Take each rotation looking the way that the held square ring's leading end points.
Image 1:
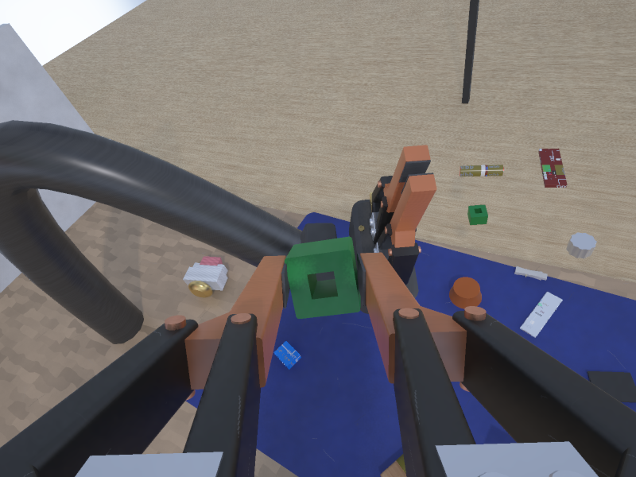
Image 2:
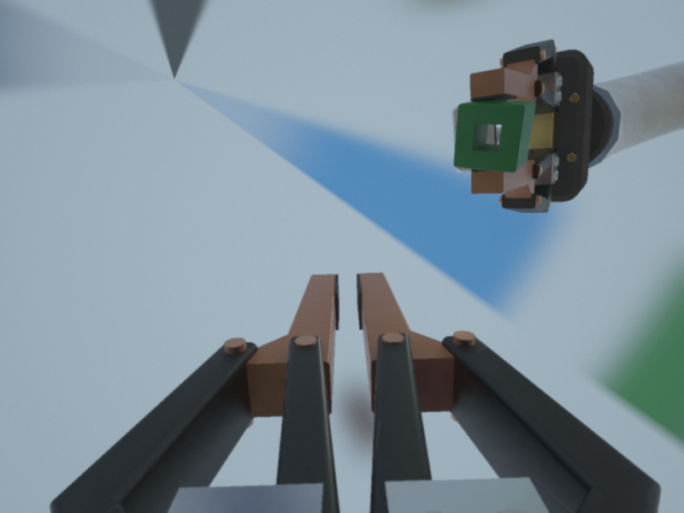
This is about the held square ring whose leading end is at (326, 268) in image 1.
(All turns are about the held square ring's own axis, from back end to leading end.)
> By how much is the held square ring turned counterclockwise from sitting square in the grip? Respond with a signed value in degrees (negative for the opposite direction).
8
